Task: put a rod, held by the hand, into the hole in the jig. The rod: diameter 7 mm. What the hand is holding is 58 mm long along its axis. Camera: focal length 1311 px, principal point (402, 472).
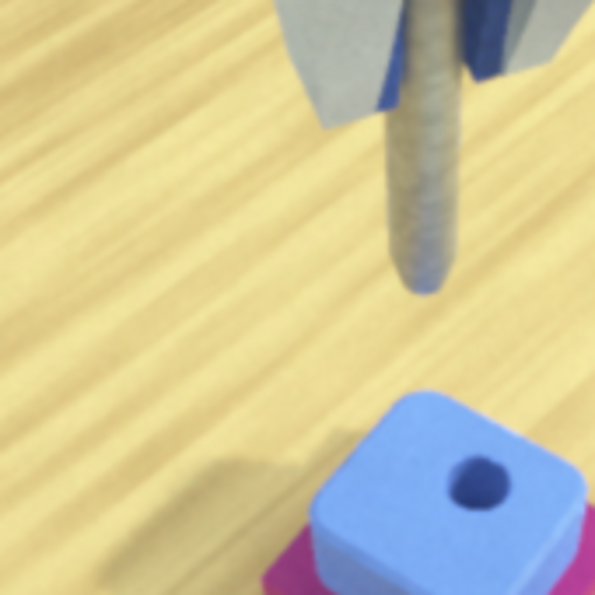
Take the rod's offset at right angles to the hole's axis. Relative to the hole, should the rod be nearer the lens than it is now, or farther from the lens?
Nearer
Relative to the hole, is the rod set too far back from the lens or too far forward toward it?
Too far back from the lens, 7.6 mm.
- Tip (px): (423, 277)
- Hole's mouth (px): (477, 482)
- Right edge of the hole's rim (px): (510, 483)
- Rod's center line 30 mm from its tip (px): (421, 36)
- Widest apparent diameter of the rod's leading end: 46 px
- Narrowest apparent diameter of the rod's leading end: 35 px
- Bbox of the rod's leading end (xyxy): [400, 260, 446, 295]
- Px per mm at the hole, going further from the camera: 7.2
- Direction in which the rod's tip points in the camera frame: [0.02, 0.55, 0.84]
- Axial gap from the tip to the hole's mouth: 26.8 mm
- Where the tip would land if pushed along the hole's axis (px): (424, 428)
